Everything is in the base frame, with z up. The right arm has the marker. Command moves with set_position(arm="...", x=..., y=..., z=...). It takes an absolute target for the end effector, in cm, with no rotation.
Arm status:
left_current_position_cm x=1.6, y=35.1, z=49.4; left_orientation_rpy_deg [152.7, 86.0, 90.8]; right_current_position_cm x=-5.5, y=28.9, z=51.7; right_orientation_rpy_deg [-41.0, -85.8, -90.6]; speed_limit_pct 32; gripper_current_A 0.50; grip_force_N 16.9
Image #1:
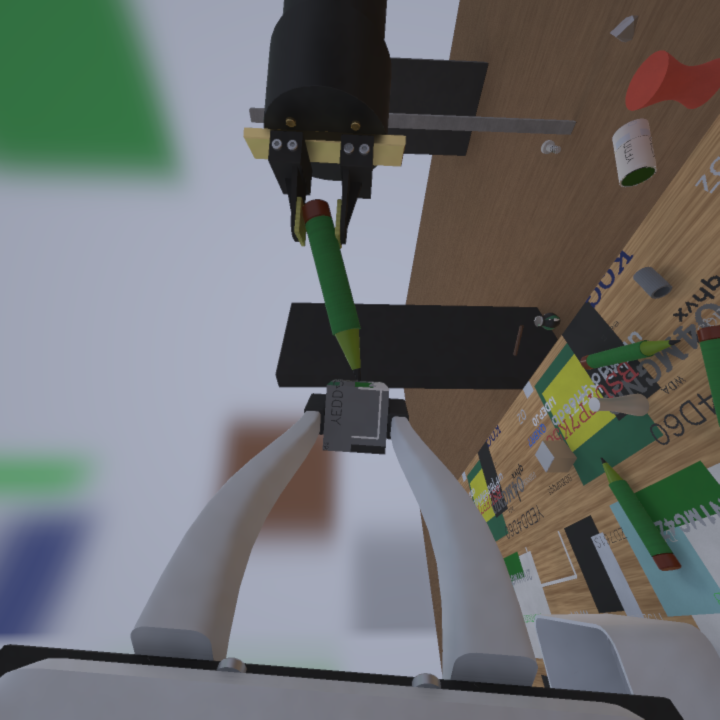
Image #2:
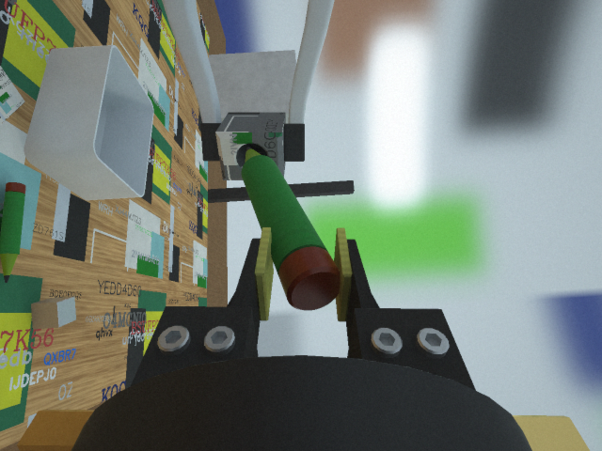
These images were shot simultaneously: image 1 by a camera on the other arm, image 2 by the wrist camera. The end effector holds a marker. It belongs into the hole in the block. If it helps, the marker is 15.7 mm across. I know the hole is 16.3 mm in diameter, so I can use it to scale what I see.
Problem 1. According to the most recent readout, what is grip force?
16.9 N
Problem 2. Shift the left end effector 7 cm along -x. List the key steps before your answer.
Now at x=1.6, y=35.1, z=49.4
Move by x=-7.0, y=0.0, z=0.0
x: 1.6 - 7.0 = -5.4
y: 35.1 + 0.0 = 35.1
z: 49.4 + 0.0 = 49.4
Answer: set_position(arm="left", x=-5.4, y=35.1, z=49.4)
